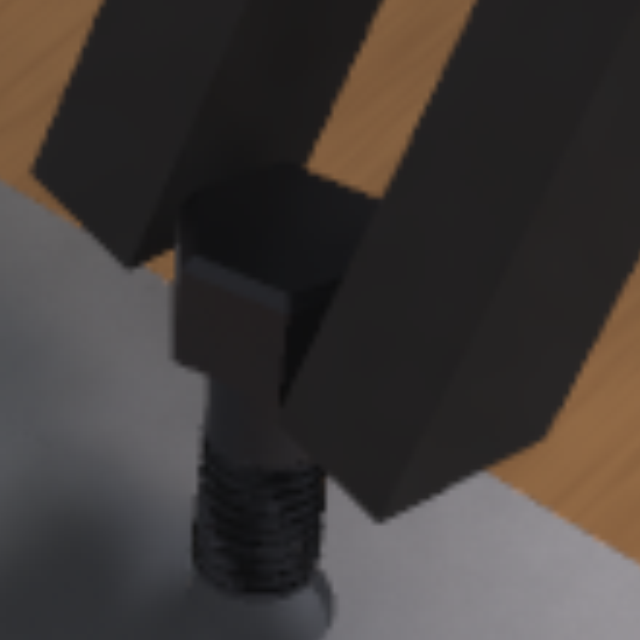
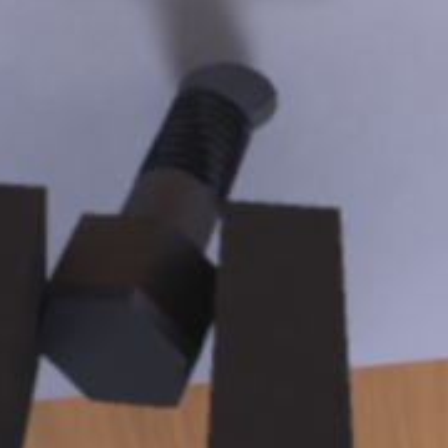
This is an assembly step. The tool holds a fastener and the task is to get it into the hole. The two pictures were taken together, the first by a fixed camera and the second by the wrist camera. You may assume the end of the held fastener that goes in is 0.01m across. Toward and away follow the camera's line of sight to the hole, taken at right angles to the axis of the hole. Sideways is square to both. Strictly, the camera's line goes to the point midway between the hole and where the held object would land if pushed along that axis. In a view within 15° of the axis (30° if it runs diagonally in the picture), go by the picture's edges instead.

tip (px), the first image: x=254, y=562
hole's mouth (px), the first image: x=260, y=597
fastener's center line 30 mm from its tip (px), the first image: x=283, y=265
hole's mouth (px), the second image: x=227, y=99
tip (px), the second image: x=212, y=118
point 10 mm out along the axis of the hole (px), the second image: x=223, y=166
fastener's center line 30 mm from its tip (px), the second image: x=123, y=322
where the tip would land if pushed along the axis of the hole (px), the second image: x=214, y=98
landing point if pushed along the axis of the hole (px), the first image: x=247, y=584

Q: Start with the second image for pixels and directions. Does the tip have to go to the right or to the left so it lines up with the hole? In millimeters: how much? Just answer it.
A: right, 1.5 mm

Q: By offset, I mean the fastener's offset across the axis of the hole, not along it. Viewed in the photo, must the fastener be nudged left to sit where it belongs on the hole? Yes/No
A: No

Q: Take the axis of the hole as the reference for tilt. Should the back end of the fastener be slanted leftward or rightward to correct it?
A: It should be slanted rightward.

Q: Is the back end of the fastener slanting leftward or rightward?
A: It slants leftward.

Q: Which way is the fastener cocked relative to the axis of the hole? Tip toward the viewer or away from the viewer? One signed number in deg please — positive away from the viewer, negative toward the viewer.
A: +4

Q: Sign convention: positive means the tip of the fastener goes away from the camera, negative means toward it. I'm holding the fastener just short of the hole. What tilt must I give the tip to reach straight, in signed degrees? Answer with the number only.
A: -4

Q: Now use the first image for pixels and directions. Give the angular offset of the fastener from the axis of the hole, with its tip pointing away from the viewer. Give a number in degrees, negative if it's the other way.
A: -11

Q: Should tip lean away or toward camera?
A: away

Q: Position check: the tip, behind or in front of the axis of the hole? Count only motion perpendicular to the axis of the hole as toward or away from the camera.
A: behind

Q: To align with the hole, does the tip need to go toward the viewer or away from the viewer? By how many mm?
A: toward, 0.8 mm

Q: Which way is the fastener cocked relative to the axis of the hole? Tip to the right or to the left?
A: right

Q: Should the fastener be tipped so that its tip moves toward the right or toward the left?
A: Its tip should move toward the left.
